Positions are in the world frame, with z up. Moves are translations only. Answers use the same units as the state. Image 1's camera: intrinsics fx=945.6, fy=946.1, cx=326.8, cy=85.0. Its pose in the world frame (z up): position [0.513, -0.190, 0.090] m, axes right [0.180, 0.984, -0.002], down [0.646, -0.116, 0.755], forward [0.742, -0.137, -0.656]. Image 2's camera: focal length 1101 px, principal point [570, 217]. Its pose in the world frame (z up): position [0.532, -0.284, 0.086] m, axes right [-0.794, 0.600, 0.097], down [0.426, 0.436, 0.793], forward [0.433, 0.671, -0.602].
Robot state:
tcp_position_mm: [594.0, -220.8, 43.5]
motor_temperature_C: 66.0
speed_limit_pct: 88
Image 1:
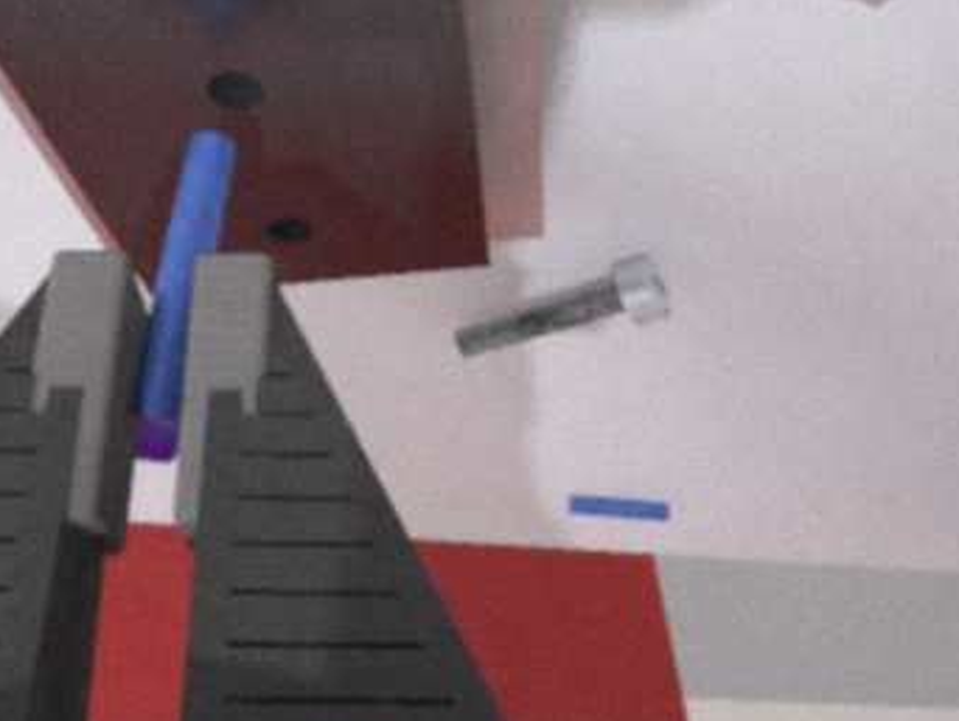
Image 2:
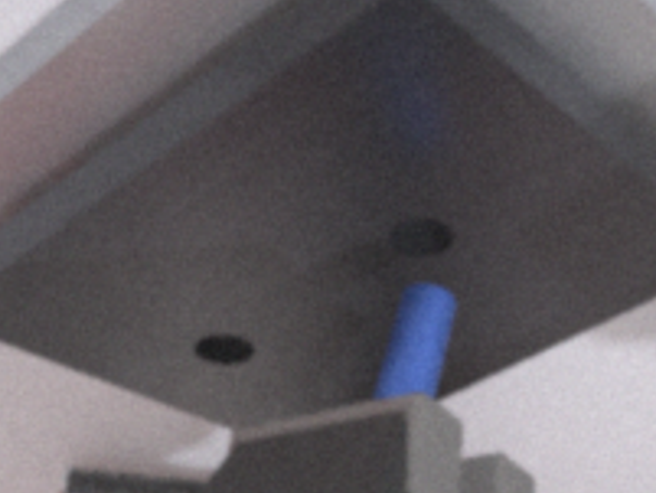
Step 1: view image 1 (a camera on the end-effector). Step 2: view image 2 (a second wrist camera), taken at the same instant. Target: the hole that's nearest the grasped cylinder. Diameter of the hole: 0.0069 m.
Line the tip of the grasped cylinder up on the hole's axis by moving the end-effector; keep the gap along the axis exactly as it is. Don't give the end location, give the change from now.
[2.1, 1.3, 0.0]
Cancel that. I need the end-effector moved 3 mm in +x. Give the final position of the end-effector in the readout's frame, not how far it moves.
[597.0, -220.8, 43.5]
